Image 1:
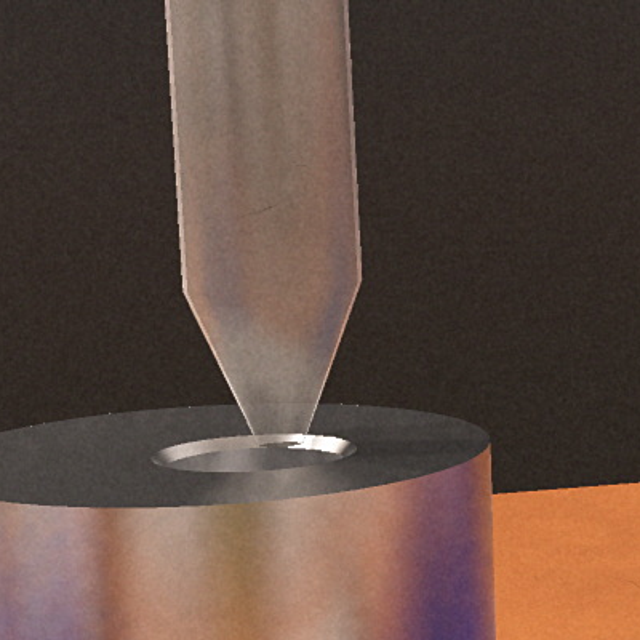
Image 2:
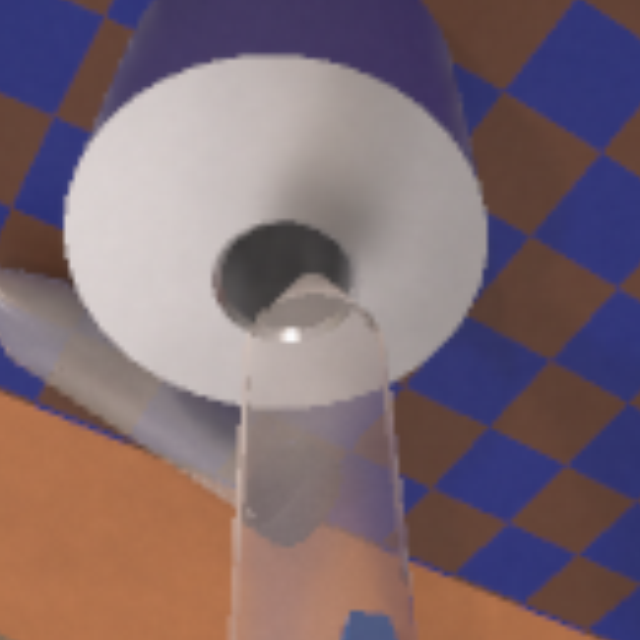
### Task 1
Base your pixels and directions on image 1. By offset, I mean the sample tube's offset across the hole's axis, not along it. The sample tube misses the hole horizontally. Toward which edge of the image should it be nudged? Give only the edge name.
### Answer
left

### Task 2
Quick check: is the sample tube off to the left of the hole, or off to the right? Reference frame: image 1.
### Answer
It's off to the right.

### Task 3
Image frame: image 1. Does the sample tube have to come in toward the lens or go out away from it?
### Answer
in

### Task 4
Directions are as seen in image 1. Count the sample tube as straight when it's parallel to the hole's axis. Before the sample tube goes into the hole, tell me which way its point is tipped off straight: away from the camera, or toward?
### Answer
Toward

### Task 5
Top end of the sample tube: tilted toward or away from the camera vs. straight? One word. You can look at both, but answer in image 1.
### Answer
away
